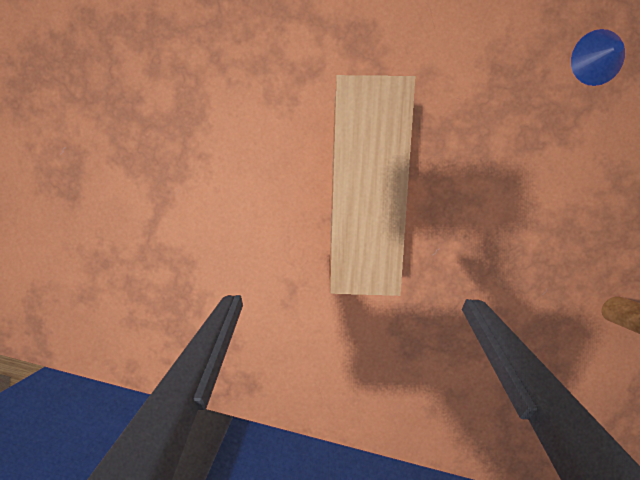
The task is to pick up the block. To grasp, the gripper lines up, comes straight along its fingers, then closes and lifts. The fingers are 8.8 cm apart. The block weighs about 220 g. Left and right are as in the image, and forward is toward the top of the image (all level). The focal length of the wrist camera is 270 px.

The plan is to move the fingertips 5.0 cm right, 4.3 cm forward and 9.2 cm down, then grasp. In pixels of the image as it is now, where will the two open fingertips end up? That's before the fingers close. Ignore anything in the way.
(349, 195) and (475, 196)

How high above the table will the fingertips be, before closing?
3.6 cm

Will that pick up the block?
No.

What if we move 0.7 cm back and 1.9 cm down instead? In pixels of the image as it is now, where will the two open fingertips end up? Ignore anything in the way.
(255, 299) and (441, 303)

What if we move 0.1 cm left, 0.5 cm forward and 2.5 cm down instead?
(256, 272) and (436, 275)
